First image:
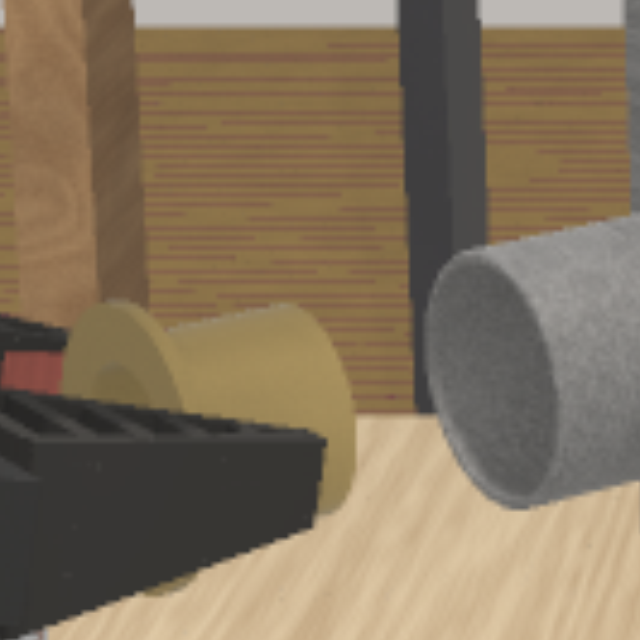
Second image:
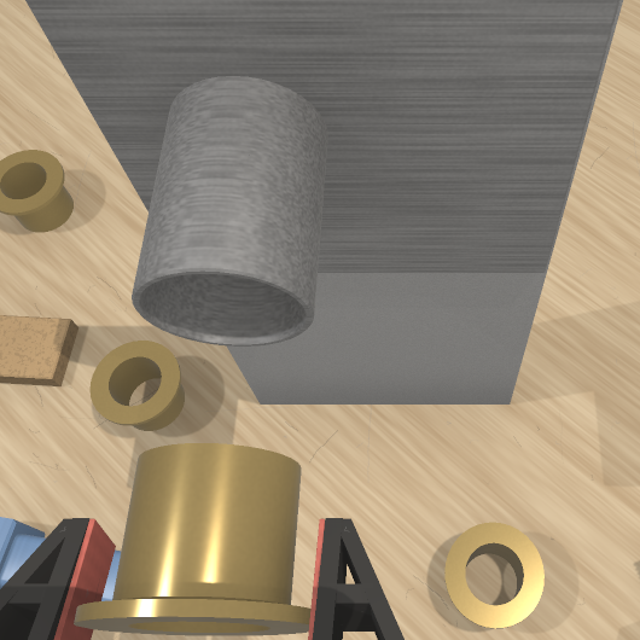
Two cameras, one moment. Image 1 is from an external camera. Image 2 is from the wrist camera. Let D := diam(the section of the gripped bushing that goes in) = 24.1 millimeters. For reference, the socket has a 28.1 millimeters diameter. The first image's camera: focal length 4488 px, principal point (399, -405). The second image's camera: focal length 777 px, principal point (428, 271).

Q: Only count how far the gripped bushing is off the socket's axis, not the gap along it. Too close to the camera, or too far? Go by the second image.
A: Too close.
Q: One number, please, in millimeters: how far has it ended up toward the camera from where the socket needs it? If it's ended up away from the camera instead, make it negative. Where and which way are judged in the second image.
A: +4.0 mm
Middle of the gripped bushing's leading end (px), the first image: (303, 409)
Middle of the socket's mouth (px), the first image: (491, 380)
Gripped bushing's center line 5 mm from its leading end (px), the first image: (264, 418)
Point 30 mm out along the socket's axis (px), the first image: (267, 433)
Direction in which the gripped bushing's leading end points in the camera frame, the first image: [0.86, -0.11, 0.51]
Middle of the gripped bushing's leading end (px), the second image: (221, 465)
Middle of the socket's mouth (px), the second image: (224, 312)
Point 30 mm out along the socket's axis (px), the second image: (200, 488)
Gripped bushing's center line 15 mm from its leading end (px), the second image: (207, 570)
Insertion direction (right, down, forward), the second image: [0.00, -0.88, 0.48]
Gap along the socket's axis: 0.0273 m
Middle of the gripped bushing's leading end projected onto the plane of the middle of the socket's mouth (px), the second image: (241, 304)
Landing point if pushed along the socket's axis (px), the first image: (506, 362)
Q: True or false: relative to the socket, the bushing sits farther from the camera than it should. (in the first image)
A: False
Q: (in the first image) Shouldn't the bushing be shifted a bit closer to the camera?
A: No
